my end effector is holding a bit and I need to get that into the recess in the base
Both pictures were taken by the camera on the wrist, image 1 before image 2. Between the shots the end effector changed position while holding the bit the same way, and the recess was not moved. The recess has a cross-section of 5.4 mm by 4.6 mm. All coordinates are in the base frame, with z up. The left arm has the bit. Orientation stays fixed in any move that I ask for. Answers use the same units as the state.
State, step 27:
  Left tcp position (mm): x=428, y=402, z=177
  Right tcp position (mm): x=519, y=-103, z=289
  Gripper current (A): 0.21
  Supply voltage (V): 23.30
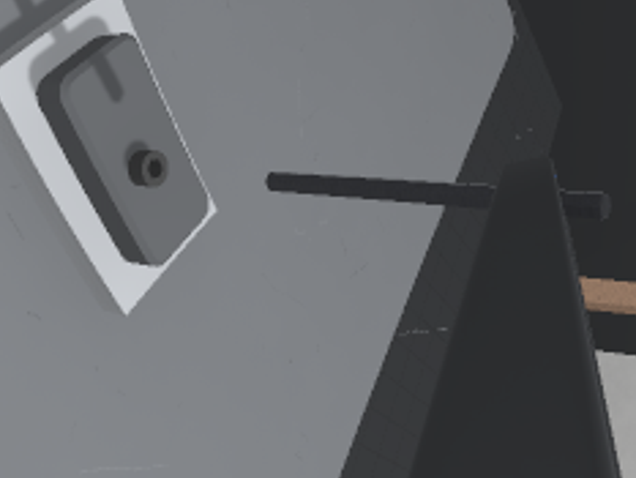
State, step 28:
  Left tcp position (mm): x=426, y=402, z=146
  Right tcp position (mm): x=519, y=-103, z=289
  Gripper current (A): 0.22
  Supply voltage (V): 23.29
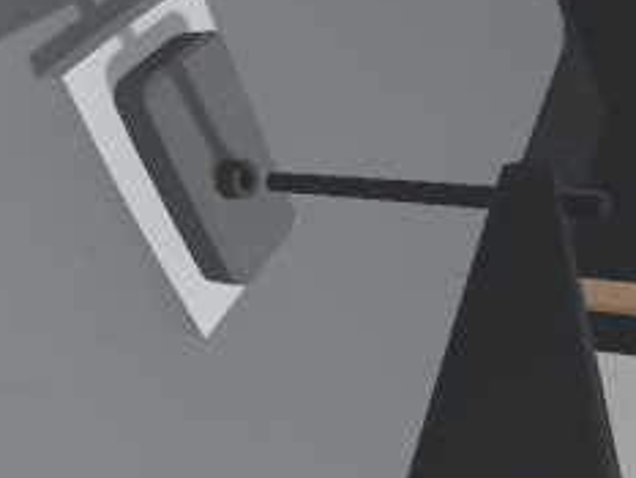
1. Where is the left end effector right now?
x=426, y=402, z=146
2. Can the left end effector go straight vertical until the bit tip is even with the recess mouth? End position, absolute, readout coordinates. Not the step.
x=426, y=402, z=138
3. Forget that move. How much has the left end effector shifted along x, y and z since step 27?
x=-2, y=0, z=-31
